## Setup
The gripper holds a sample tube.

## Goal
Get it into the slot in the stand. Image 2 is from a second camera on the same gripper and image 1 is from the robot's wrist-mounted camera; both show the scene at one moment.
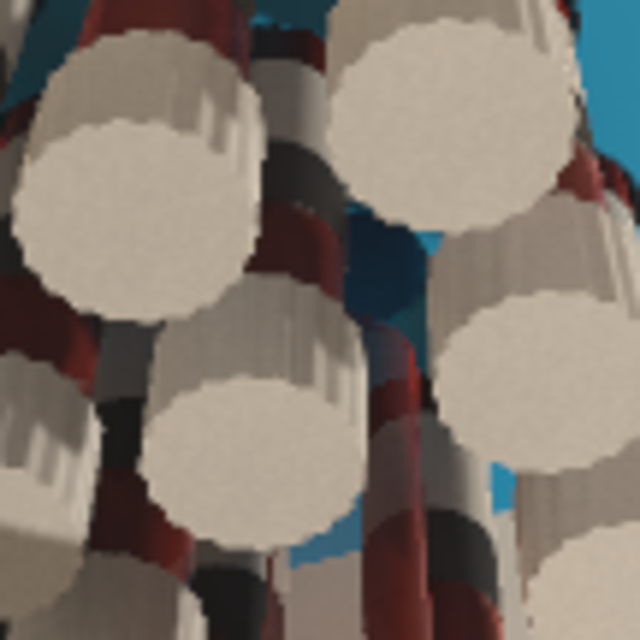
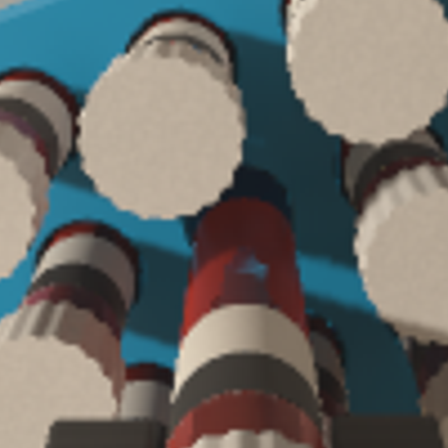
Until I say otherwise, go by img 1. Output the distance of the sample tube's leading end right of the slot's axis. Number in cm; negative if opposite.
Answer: -0.1
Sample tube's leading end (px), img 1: [346, 362]
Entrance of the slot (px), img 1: [353, 272]
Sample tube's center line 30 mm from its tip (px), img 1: [347, 607]
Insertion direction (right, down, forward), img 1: [0.00, -0.49, 0.87]
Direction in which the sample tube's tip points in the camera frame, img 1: [0.00, -0.49, 0.87]
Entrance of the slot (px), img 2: [238, 219]
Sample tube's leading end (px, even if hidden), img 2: [244, 246]
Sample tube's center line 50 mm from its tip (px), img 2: [245, 388]
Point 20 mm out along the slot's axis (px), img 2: [238, 258]
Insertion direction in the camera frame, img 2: [-0.02, -0.29, 0.96]
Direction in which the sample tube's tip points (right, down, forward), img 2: [-0.02, -0.30, 0.96]
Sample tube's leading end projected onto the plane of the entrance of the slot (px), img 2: [243, 219]
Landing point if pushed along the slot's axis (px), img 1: [347, 271]

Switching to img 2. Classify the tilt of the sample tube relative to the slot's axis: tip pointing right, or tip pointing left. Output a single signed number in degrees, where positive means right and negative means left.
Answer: 0
